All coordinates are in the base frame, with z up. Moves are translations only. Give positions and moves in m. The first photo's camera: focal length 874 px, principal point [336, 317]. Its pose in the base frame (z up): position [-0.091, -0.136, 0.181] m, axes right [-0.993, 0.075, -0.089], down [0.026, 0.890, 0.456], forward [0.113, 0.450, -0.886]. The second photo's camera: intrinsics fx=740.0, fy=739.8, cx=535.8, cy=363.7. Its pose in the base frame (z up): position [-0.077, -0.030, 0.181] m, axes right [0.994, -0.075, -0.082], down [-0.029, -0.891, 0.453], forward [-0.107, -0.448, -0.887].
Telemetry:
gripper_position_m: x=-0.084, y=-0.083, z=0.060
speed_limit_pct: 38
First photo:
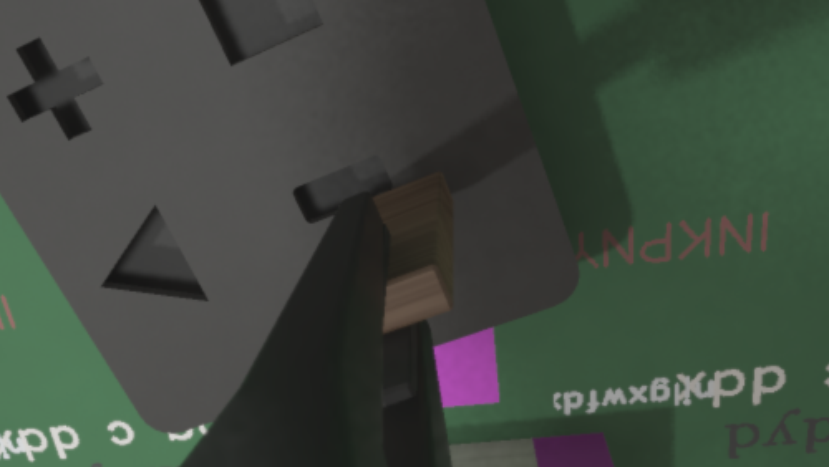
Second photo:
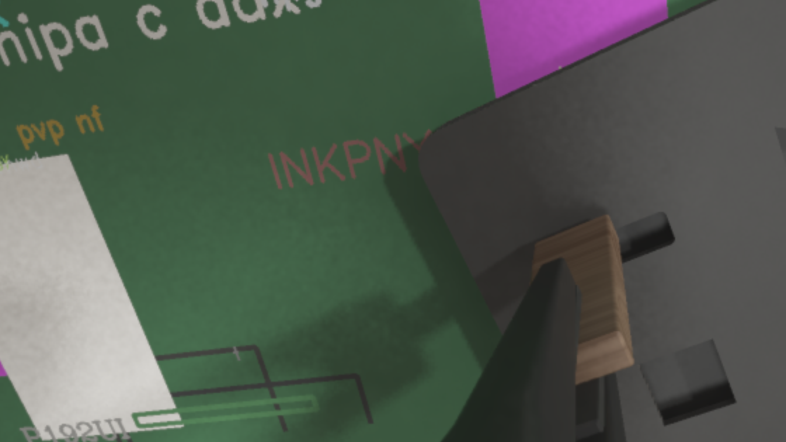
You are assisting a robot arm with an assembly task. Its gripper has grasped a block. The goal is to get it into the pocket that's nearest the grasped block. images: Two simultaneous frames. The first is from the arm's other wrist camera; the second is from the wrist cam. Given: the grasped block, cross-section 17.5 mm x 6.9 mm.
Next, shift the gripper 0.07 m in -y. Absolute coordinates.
x=-0.084, y=-0.153, z=0.060
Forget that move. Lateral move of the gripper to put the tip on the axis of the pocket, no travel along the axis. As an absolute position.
x=-0.072, y=-0.085, z=0.060
